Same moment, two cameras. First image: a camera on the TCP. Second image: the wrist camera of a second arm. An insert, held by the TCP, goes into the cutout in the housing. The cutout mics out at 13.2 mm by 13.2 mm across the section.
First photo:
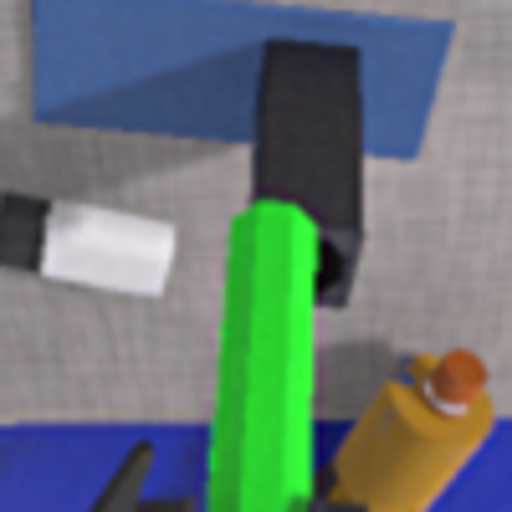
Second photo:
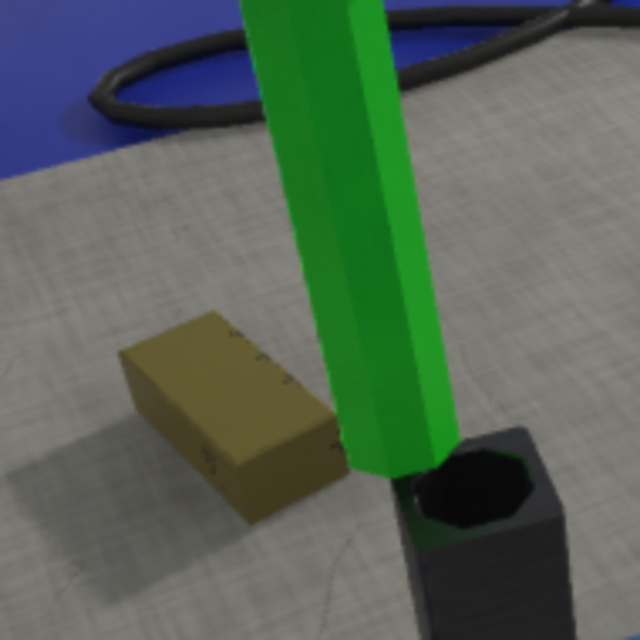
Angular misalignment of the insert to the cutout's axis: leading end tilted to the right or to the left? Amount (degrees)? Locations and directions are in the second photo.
1° right

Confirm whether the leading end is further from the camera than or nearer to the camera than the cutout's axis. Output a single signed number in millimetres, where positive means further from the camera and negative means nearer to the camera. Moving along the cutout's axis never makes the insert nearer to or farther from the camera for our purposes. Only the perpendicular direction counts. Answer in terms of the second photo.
7.3

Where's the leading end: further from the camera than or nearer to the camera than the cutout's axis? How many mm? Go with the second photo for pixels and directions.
7.3 mm further

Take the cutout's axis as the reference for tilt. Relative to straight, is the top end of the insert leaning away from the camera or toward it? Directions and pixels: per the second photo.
It leans 3 degrees away from the camera.

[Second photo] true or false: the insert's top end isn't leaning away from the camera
false

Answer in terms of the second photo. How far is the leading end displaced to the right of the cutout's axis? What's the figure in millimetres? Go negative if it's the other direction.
-7.3
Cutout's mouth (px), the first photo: (303, 267)
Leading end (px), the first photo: (270, 236)
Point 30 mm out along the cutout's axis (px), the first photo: (300, 409)
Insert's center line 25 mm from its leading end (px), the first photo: (264, 349)
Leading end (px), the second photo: (401, 441)
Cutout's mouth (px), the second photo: (473, 485)
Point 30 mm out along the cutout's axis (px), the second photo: (441, 265)
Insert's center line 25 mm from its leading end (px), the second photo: (363, 255)
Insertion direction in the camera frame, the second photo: [0.03, 0.77, 0.63]
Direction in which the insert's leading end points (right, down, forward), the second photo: [0.07, 0.80, 0.59]
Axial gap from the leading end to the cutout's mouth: 2.3 mm
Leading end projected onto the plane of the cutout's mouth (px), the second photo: (404, 456)
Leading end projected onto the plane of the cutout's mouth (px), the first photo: (270, 226)

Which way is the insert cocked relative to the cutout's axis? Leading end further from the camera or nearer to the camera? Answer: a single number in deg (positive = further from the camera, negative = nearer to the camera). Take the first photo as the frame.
3

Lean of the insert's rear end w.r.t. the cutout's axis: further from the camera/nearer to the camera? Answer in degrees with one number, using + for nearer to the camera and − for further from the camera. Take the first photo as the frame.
3

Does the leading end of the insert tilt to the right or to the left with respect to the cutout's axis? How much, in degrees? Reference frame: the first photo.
0°
